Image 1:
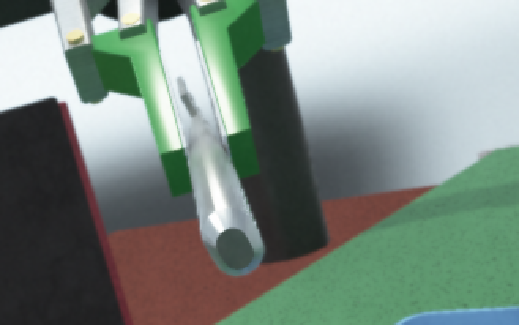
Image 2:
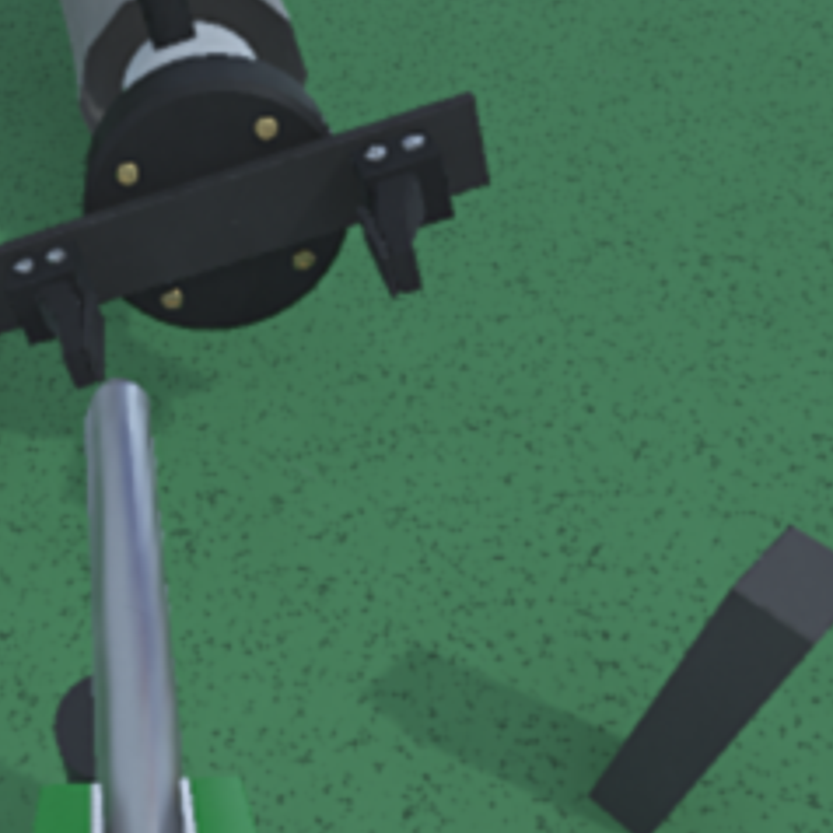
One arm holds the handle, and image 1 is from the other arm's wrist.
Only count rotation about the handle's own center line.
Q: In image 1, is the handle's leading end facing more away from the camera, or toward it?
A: Toward

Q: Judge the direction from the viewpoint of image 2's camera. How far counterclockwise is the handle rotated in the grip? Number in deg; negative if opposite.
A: -15
